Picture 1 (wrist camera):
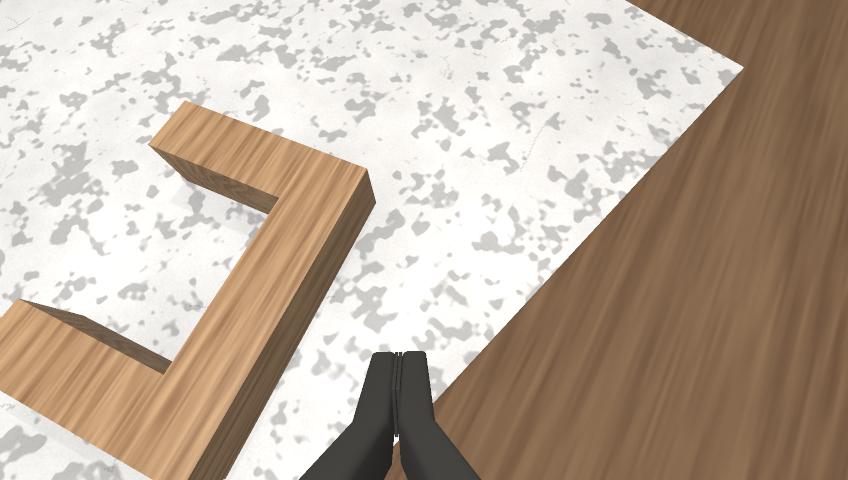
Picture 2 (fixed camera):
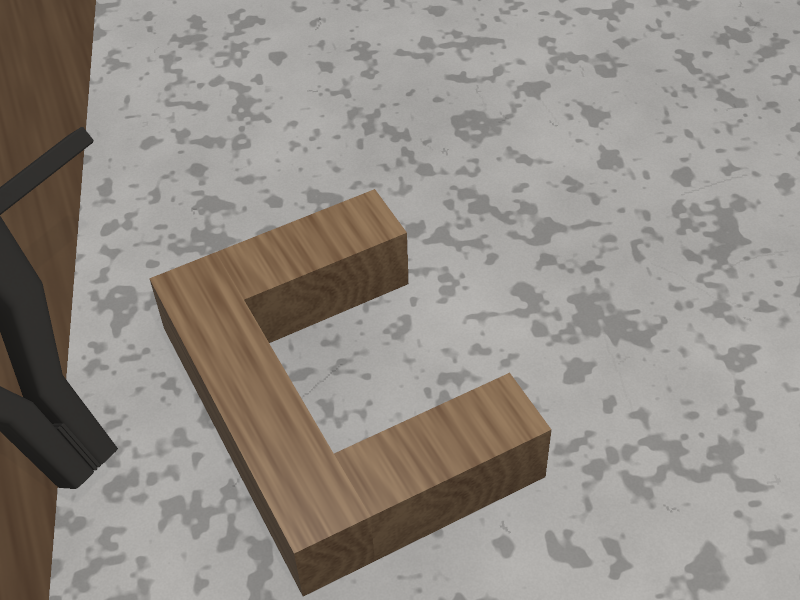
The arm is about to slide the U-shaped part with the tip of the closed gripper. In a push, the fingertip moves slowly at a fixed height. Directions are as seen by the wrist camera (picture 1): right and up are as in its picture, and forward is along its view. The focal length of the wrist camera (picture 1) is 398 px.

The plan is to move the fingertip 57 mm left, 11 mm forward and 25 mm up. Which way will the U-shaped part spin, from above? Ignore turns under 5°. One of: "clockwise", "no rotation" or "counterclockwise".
no rotation

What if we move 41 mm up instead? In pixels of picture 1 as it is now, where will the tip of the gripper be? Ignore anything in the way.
(400, 250)
